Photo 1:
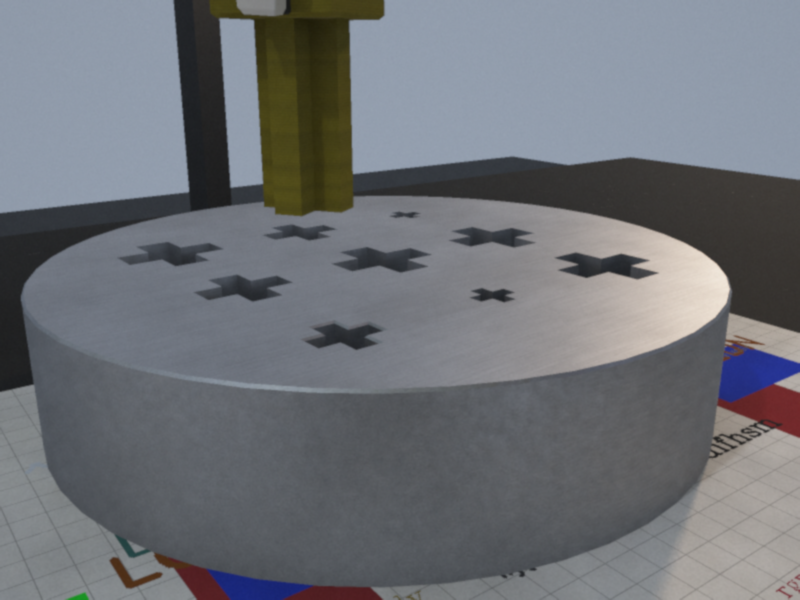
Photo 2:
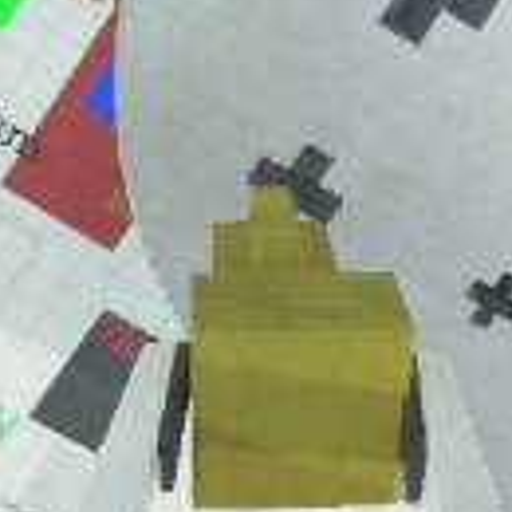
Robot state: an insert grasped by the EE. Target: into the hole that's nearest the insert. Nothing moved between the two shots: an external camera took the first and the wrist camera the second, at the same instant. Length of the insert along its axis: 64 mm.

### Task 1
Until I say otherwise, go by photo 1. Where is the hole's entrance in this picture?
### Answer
[344, 334]

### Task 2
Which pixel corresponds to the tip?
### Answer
[308, 207]

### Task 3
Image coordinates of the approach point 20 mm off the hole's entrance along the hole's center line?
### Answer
[343, 263]

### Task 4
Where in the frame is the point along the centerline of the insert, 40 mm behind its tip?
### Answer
[302, 38]

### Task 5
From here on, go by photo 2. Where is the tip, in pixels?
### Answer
[267, 238]

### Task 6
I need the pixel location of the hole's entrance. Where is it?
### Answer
[295, 191]

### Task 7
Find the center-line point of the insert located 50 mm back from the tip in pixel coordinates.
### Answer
[291, 375]

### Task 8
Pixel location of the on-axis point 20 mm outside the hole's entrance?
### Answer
[304, 227]

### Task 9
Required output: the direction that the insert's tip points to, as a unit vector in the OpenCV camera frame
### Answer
[-0.04, -0.27, 0.96]

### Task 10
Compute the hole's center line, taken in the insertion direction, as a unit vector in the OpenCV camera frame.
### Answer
[-0.05, -0.27, 0.96]

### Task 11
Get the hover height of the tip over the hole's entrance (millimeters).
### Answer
36.4 mm

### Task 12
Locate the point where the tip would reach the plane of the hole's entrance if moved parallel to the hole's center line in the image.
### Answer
[255, 171]

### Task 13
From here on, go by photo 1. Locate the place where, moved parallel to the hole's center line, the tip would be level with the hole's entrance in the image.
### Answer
[313, 343]

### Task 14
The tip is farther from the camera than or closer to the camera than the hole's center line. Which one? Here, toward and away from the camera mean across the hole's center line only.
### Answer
Closer

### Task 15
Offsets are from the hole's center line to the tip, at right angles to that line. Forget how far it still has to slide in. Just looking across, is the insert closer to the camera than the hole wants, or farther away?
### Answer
closer

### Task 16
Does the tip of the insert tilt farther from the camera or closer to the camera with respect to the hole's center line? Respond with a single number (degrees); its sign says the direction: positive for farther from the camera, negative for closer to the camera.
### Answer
0

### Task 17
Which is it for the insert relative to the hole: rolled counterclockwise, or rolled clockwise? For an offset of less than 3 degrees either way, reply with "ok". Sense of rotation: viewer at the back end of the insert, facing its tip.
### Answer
Counterclockwise

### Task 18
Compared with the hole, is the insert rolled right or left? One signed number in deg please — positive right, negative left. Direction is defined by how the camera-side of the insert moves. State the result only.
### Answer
30

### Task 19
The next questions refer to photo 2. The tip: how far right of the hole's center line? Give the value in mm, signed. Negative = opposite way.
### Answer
-7.6

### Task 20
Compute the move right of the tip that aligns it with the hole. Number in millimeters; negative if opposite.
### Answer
7.6

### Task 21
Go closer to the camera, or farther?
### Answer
Farther.

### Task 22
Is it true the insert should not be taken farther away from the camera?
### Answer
No
